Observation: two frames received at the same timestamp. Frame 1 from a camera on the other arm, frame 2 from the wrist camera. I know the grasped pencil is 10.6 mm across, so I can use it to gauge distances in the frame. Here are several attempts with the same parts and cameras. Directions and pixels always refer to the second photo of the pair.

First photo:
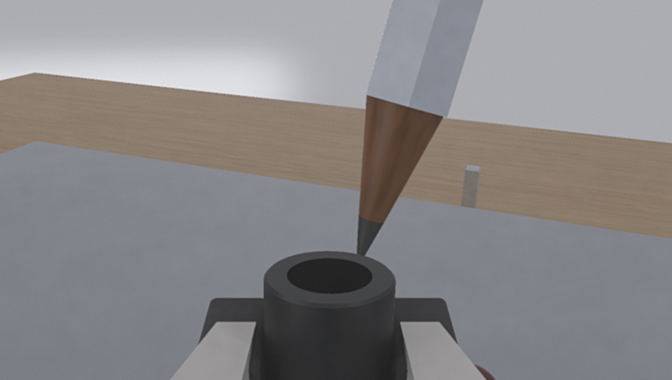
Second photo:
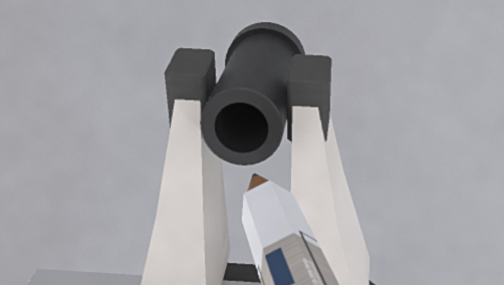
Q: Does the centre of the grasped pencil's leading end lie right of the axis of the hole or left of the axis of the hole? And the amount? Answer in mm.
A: Right, 5.7 mm
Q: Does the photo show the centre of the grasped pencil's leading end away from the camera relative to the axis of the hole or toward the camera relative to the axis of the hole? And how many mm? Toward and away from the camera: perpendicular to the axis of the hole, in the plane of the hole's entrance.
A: Away, 6.4 mm

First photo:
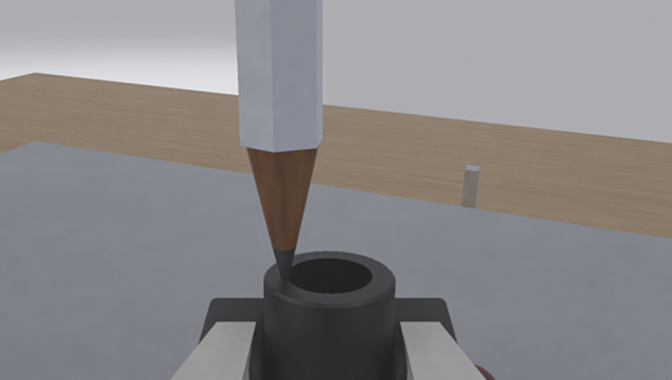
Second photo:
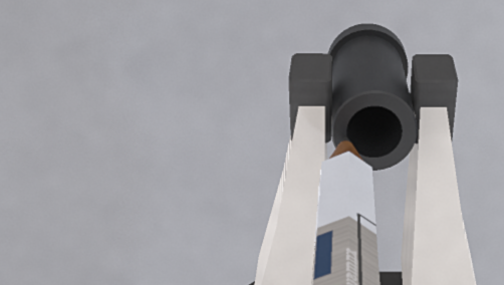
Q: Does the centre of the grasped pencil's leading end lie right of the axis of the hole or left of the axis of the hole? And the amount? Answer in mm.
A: Left, 5.9 mm
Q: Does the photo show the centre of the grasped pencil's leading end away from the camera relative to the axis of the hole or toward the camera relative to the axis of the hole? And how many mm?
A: Away, 1.1 mm

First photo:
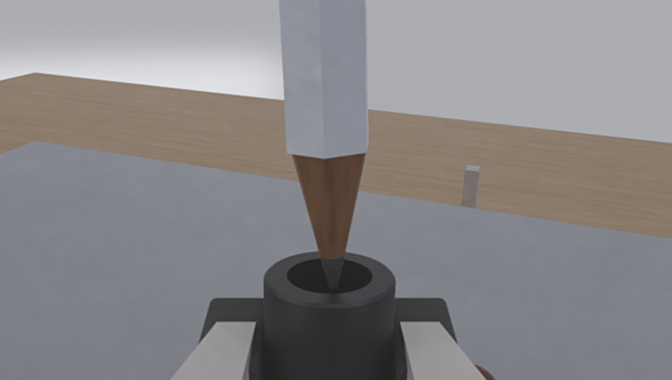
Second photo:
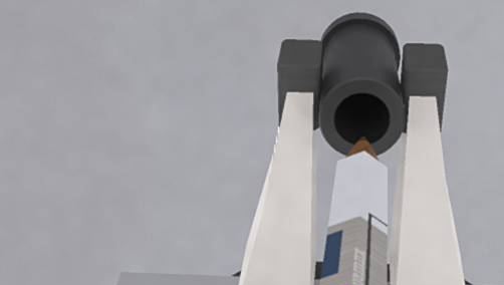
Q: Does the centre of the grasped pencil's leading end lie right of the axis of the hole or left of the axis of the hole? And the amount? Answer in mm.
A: Right, 0.1 mm
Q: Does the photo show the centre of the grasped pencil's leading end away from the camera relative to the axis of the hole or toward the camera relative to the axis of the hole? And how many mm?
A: Away, 4.1 mm

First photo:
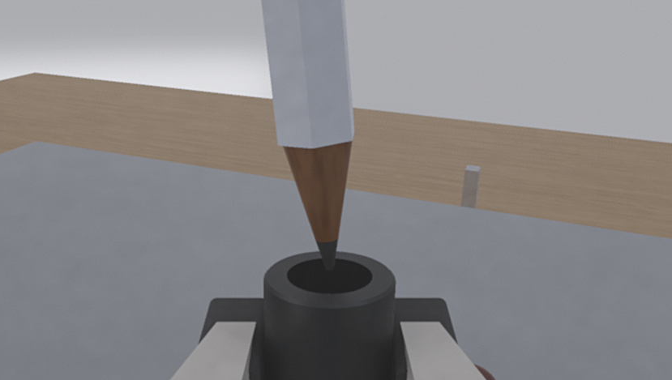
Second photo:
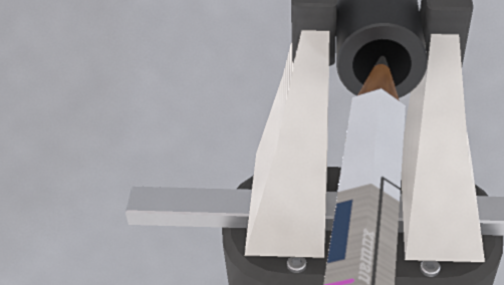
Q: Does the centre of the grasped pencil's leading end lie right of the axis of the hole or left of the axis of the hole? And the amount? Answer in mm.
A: Right, 0.2 mm
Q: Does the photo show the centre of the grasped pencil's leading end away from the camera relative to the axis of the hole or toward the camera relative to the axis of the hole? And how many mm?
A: Toward, 1.5 mm

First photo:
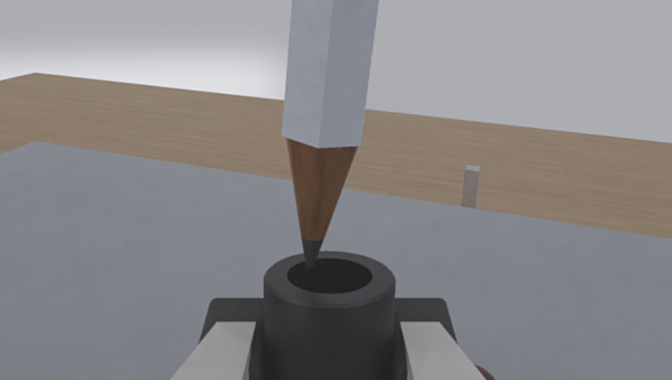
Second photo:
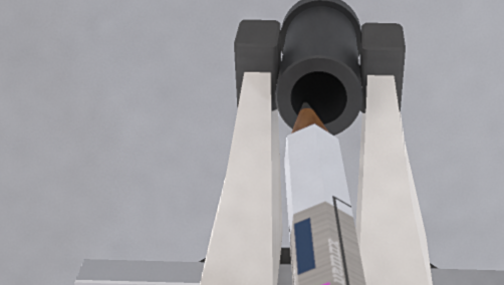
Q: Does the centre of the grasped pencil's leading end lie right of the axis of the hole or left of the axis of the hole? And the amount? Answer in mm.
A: Left, 2.6 mm
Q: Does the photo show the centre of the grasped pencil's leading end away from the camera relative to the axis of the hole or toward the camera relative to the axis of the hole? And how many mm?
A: Away, 1.0 mm
